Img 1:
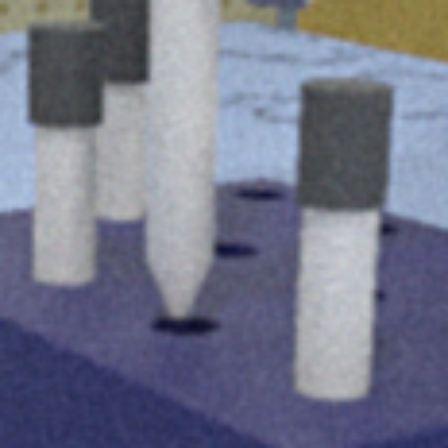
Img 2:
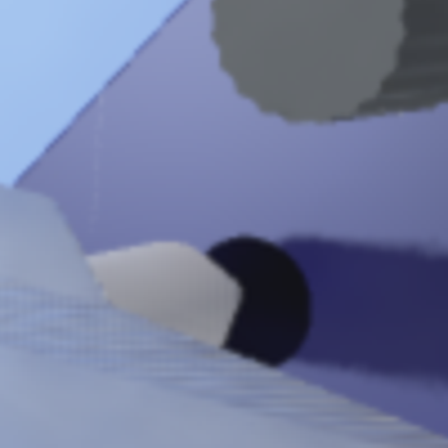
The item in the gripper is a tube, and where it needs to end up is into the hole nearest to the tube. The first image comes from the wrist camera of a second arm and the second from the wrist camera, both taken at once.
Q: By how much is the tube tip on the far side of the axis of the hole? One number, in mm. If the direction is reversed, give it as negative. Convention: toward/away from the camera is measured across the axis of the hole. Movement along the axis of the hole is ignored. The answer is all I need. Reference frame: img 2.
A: 0.6
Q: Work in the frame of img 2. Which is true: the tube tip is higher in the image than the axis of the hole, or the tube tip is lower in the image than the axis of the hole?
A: higher
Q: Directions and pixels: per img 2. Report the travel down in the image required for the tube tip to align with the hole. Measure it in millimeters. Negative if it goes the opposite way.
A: 1.1
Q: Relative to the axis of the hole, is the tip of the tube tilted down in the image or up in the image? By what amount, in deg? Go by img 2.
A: 0°
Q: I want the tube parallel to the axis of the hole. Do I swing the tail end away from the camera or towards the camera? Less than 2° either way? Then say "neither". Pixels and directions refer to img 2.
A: neither
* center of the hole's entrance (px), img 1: (185, 325)
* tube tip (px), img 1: (178, 314)
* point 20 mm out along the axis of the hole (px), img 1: (189, 174)
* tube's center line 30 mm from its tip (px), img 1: (183, 84)
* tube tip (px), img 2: (225, 293)
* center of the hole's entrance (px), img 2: (248, 304)
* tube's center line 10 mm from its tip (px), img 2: (152, 311)
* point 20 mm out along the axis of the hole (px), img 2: (98, 342)
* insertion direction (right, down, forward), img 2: [0.60, -0.07, 0.80]
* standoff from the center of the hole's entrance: 1.6 mm
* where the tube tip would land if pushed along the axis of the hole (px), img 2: (237, 290)
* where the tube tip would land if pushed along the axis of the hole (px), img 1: (177, 326)
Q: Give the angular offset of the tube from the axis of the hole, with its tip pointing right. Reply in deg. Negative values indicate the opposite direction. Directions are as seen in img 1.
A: 0
